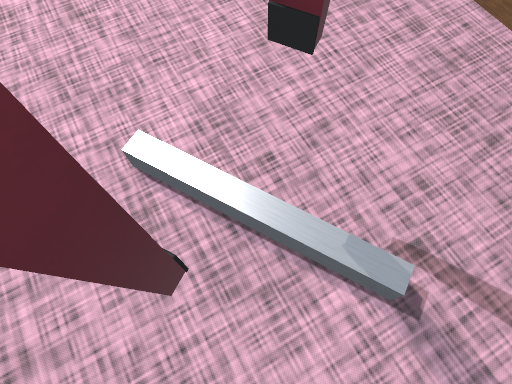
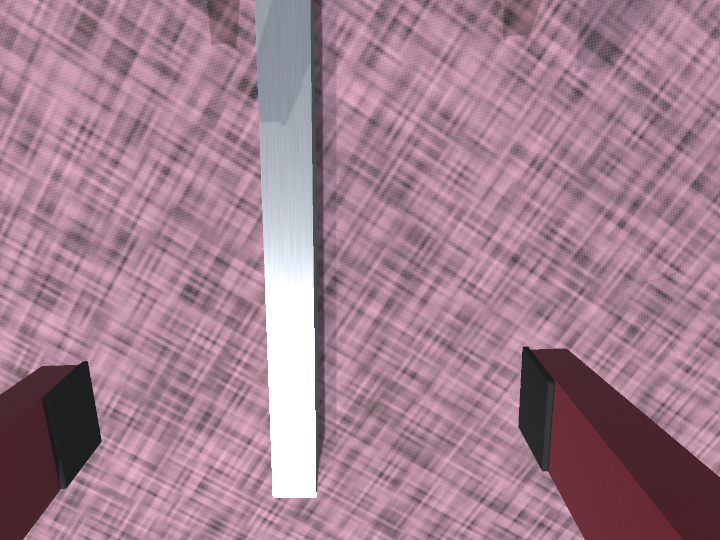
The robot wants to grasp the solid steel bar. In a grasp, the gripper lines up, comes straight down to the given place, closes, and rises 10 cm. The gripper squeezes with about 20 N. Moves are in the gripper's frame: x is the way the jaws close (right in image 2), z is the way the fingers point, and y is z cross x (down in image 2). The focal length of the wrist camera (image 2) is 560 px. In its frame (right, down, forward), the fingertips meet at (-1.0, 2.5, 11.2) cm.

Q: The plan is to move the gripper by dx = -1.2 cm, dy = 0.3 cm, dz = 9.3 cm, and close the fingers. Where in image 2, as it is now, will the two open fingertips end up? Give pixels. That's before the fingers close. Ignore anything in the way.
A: (174, 282) and (410, 275)

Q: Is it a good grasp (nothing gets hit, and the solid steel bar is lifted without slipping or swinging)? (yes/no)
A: yes
